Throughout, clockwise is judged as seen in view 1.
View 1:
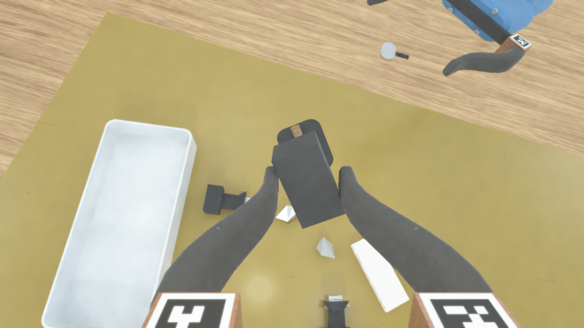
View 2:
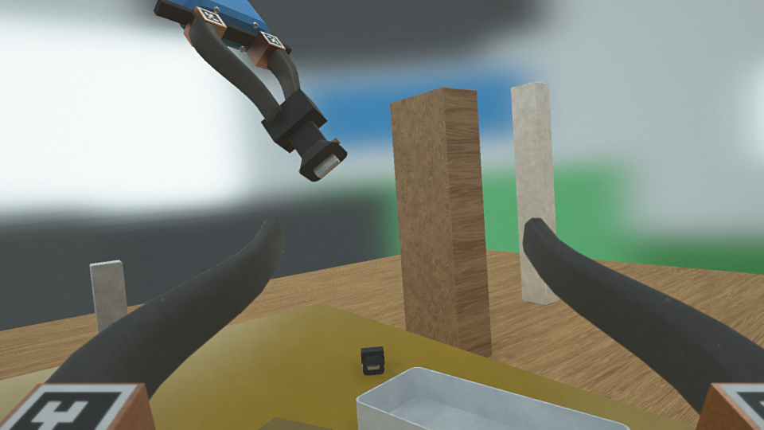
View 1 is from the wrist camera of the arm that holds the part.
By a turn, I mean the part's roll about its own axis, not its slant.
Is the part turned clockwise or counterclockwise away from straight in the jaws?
Counterclockwise
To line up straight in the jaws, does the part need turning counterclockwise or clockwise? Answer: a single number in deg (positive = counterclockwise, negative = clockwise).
-22
